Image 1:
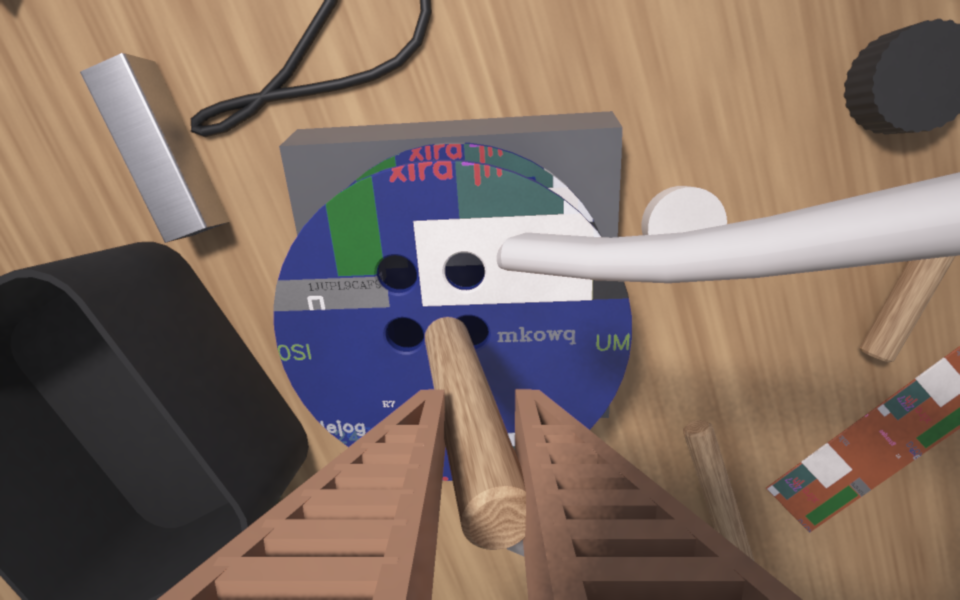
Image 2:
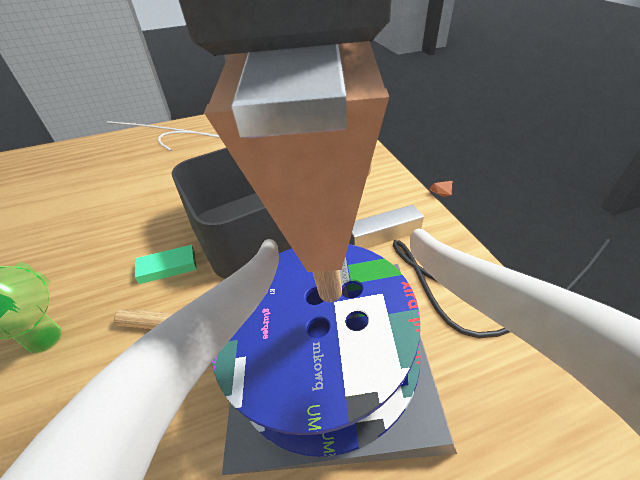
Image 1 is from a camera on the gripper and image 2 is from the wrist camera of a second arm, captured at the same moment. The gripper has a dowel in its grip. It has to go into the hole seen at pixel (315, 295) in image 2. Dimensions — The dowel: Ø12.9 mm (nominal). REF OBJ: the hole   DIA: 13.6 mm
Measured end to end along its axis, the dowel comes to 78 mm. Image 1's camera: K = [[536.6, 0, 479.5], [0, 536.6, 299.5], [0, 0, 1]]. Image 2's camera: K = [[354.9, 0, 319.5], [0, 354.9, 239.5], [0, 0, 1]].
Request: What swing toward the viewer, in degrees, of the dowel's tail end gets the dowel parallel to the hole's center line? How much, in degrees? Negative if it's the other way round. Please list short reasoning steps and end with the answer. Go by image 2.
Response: If it were straight, the dowel would be seen about 38° from end-on
It's seen about 25° from end-on
Its tail end leans 38 - 25 = 13° toward the viewer, so its tip points away from the viewer
Answer: -13

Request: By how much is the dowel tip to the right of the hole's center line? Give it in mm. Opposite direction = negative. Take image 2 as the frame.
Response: 8.8

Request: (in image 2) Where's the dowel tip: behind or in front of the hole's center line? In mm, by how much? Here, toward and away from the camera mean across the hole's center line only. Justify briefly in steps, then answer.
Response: Image 2: tip at [330, 292], hole at [315, 295]
Image 1: tip at [446, 335], hole at [404, 335]
Let g be the gap along the axis, d the offset away from image 2's camera, and s the offset to the right in image 2
s ≈ 8.8 mm
In image 2 it looks -1.1 mm out along the axis: 0.61 g + 0.79 d - 0.03 s = -1.1
In image 1 it looks 11.6 mm across the axis (right is positive): -0.83 d - 0.56 s = 11.6
Solving: g = 24.4 mm, d = -19.9 mm
Answer: in front, 19.9 mm

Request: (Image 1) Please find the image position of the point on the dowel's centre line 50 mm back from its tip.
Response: [473, 428]

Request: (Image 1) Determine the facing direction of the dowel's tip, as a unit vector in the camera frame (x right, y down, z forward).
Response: [-0.17, -0.33, 0.93]

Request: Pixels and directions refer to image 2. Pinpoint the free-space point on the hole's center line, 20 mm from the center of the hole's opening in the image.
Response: [308, 275]

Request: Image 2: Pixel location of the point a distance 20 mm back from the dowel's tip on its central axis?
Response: [326, 275]

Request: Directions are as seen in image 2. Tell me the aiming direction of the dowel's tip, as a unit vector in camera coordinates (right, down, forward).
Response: [0.11, 0.54, 0.84]

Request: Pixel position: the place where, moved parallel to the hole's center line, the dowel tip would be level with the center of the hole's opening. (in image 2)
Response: [337, 316]

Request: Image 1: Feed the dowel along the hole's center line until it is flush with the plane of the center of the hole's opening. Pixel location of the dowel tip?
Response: [453, 302]

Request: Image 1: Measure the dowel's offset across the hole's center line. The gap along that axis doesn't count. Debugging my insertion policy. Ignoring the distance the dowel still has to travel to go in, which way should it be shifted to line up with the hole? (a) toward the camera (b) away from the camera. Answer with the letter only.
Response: b
